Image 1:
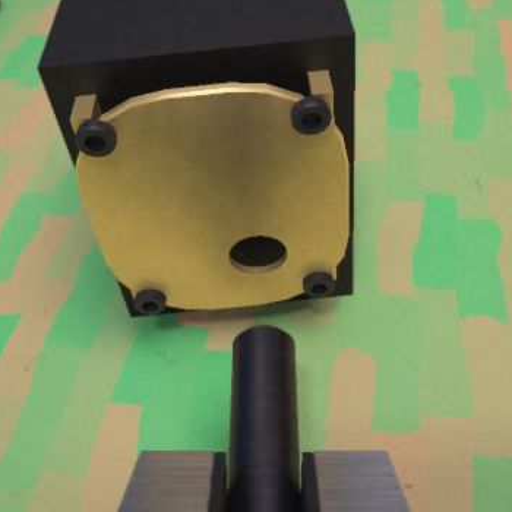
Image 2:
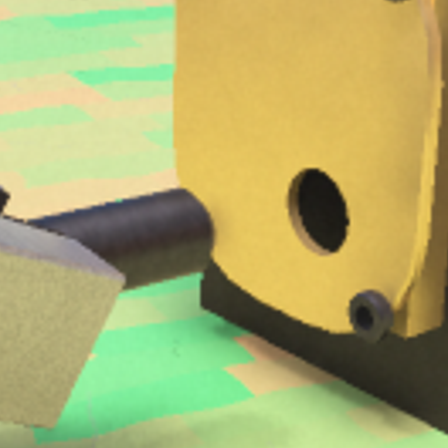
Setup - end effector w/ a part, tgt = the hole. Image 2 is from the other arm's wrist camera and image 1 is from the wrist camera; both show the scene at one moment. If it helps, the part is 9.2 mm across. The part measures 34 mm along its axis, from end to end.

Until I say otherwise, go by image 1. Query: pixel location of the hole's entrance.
x=258, y=255
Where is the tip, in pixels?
x=263, y=337
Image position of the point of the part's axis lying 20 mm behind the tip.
x=263, y=475
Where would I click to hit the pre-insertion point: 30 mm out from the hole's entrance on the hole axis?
x=270, y=425
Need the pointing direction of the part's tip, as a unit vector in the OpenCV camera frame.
[0.00, -0.67, 0.75]
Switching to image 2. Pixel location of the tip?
x=196, y=228
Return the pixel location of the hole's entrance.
x=317, y=212
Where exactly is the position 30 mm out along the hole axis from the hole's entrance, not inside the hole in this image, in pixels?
x=99, y=273
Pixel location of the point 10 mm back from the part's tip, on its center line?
x=116, y=247
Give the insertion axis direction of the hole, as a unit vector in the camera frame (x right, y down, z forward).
[0.70, -0.28, 0.66]
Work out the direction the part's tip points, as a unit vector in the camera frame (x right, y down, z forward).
[0.74, -0.25, 0.63]
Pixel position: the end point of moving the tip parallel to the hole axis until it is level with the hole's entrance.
x=319, y=194
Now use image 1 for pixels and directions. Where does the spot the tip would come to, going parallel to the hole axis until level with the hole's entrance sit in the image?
x=257, y=247
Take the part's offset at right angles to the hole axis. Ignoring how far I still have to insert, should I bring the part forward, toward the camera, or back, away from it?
I should bring it back.
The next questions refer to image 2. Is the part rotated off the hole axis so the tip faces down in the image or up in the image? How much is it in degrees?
Down, 1.9°
